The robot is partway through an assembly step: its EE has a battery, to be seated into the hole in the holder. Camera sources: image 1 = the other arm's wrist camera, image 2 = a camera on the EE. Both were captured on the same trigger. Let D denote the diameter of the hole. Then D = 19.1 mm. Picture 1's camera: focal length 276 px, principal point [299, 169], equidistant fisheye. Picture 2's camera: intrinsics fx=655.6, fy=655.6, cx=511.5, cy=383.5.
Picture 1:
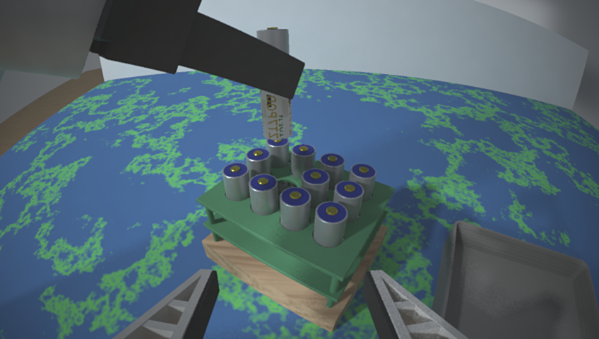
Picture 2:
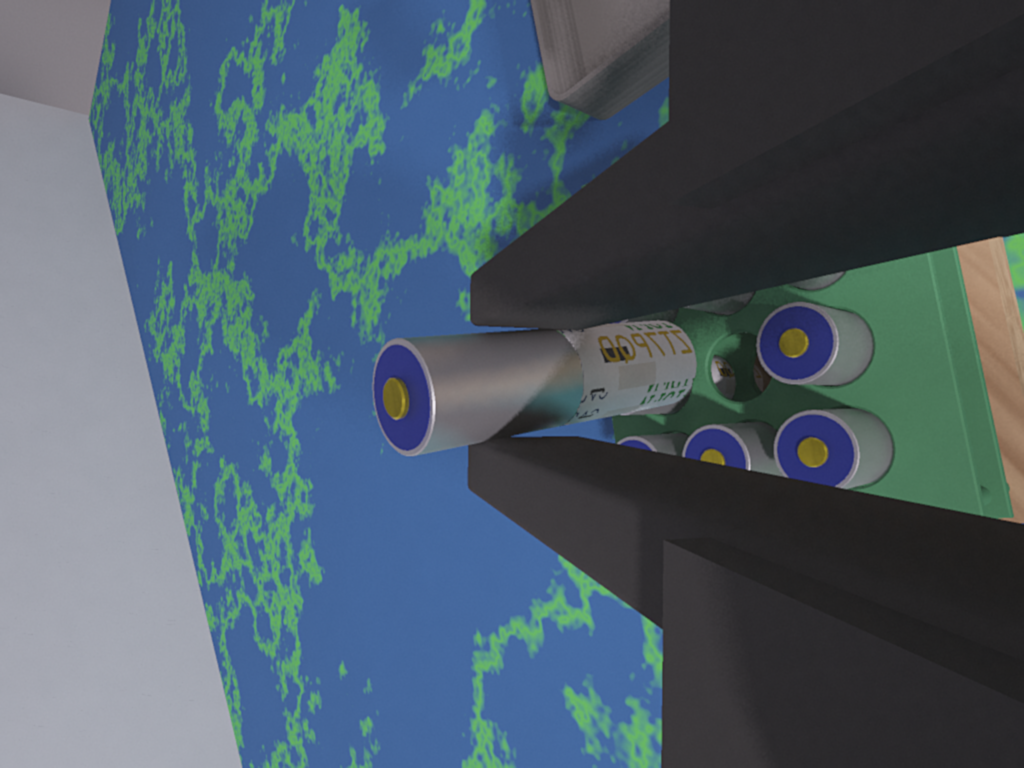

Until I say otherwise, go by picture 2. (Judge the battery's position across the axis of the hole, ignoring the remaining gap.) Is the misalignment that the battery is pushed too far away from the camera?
No
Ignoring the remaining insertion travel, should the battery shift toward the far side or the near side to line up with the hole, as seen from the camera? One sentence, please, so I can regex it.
It should shift toward the far side.
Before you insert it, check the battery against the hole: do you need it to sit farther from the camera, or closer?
Farther
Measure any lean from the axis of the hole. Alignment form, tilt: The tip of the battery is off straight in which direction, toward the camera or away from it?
The tip is off straight by 3° toward the camera.
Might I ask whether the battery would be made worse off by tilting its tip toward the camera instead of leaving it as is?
Yes
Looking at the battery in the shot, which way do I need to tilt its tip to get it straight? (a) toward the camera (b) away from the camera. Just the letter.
b
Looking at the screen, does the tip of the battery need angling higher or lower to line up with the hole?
Lower
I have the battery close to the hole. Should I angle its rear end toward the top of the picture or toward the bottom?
Top
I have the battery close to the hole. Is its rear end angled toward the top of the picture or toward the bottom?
Bottom
